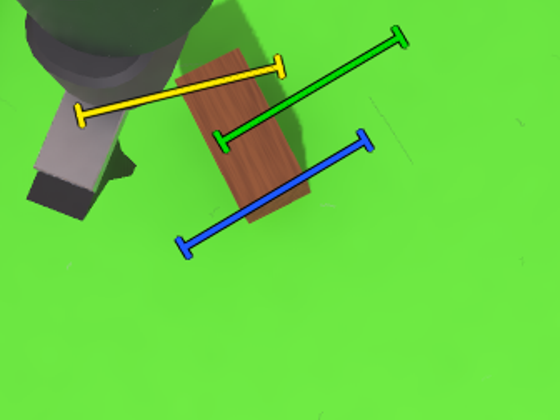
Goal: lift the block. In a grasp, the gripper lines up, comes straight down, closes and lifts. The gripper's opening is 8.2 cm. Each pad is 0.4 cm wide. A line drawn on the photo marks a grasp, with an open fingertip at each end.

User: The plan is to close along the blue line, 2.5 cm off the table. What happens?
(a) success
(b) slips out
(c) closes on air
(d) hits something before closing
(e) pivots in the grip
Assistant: a
